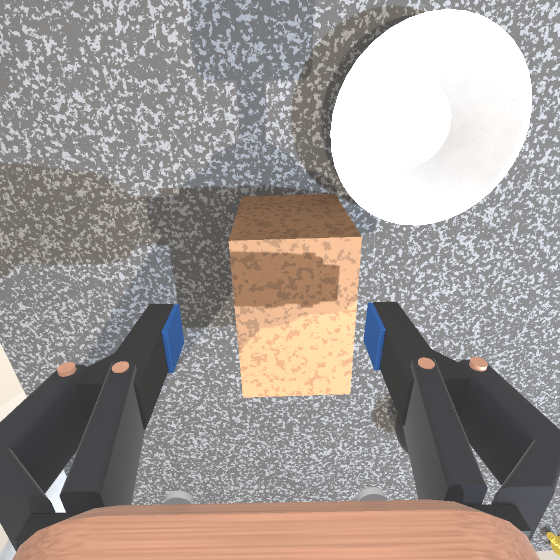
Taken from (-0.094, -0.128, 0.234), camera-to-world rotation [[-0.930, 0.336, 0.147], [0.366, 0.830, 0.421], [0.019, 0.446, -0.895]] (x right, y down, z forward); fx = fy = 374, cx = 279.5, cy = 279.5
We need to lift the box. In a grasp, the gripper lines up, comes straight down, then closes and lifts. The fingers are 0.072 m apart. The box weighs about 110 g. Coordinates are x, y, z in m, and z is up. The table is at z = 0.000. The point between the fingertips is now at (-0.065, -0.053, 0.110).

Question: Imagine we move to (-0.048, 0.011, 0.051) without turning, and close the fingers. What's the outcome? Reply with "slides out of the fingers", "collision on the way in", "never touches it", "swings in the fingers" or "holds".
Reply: holds

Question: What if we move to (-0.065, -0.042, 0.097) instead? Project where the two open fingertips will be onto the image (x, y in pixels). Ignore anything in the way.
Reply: (200, 326) and (365, 325)

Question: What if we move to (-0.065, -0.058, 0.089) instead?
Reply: (186, 287) and (351, 285)

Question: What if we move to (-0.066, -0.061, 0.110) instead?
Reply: (175, 303) and (363, 302)

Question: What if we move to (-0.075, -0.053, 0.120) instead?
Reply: (202, 329) and (399, 327)
